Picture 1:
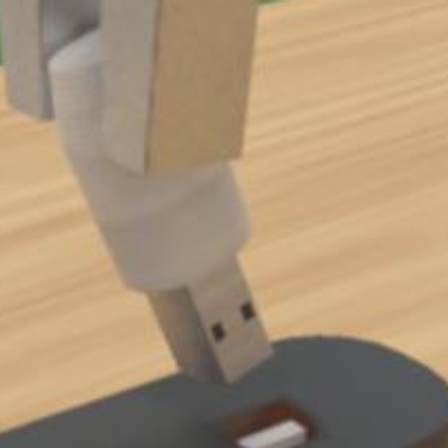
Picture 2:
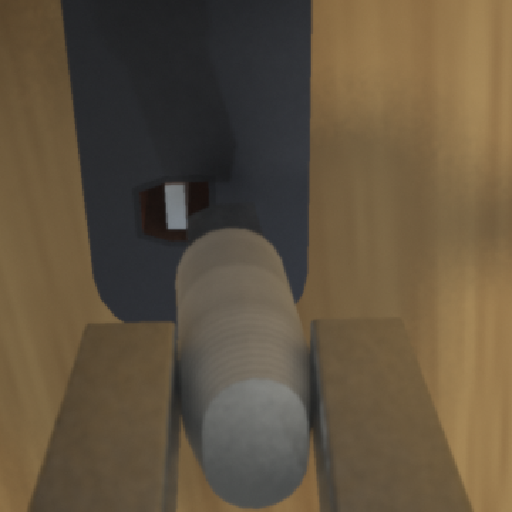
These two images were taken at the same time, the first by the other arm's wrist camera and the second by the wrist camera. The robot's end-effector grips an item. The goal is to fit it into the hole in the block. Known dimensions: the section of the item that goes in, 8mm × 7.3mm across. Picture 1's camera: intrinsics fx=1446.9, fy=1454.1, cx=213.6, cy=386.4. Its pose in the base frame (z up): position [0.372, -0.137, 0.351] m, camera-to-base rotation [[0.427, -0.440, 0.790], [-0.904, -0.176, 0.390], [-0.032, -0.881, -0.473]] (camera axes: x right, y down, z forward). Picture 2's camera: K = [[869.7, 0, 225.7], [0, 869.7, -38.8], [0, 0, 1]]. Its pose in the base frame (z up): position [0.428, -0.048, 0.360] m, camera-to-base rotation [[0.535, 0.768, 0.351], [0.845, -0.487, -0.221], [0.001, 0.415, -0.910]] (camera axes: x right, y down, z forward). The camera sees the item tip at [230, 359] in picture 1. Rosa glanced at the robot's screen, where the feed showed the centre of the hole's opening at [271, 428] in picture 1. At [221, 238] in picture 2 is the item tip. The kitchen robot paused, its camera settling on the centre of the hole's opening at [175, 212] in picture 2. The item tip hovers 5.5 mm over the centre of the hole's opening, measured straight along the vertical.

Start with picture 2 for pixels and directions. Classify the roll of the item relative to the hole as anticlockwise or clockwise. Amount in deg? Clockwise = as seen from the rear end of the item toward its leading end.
0°
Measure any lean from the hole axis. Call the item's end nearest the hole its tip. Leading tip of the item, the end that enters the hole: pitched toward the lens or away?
Away
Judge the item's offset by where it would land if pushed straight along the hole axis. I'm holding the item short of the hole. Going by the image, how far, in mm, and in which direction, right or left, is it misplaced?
5 mm, right
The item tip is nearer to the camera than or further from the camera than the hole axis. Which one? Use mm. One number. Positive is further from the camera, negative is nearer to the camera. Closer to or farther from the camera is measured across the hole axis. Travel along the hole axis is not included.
-1
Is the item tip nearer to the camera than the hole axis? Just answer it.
yes
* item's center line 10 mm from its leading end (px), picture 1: [196, 273]
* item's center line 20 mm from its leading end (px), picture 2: [238, 339]
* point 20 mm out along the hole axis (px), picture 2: [164, 356]
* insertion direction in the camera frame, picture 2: [0.00, -0.41, 0.91]
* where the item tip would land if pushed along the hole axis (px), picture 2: [221, 204]
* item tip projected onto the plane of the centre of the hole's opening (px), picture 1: [232, 409]
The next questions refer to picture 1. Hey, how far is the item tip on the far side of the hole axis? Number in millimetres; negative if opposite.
+4
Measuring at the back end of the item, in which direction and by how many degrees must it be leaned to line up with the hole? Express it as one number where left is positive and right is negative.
-17°
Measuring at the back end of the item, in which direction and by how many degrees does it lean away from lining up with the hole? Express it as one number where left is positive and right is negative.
+17°
